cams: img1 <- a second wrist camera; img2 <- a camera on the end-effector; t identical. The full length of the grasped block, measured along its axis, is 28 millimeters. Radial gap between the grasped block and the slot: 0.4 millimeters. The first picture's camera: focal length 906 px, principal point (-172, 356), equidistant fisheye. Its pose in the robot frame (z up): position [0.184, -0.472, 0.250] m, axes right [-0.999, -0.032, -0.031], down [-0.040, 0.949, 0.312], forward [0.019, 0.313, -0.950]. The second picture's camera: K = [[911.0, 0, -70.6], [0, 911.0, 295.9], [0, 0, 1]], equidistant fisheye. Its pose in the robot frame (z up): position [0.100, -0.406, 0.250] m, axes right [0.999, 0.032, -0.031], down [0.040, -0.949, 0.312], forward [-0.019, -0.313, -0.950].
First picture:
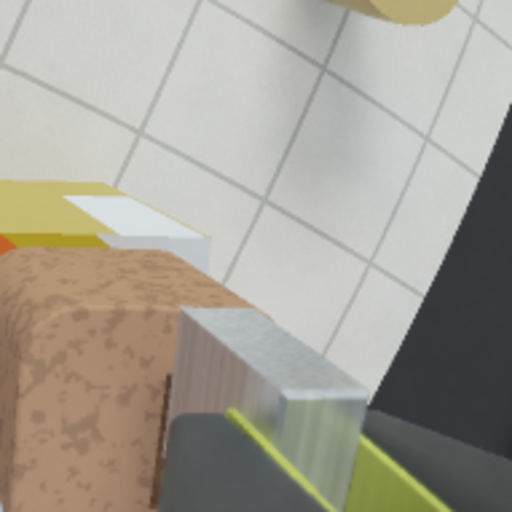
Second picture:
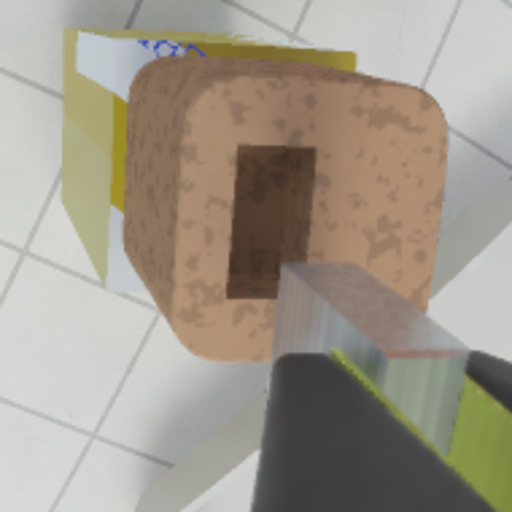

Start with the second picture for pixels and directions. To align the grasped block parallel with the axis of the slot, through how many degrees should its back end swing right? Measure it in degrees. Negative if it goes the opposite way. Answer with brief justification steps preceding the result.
Leading end at (308, 336)
10 mm back along its center line: (340, 369)
If it were straight, that would be at (340, 369)
The difference has a component of 0.0 px left
At about 8.37 px/mm, that's 0.0 / 8.37 = 0.0 mm
Its back end leans asin(0.0 / 10) = 0° that way
Final answer: 0

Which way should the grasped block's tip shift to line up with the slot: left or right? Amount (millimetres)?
left, 3.1 mm

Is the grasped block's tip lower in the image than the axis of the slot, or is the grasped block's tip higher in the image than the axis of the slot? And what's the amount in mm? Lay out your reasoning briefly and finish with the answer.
Leading end at (308, 336), slot at (271, 223)
Gap along the axis ≈ 8.2 mm
Pushed straight in, it lands at (285, 312)
Its miss has a component of 89.3 px down in the image
Scale that way ≈ 7.97 px/mm
Offset = 89.3 / 7.97 = 11.2 mm
Final answer: lower, 11.2 mm

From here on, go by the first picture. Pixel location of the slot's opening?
(194, 442)

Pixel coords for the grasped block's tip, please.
(206, 381)

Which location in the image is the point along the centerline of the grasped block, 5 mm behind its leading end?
(222, 396)

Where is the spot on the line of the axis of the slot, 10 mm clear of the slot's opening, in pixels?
(221, 475)

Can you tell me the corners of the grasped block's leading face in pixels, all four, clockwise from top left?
(182, 311), (246, 311), (228, 447), (165, 449)

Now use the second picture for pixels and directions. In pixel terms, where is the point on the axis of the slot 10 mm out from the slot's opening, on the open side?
(300, 245)

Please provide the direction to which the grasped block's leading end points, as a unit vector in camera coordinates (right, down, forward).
[0.03, -0.31, 0.95]

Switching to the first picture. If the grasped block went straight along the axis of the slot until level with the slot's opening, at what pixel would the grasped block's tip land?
(183, 359)
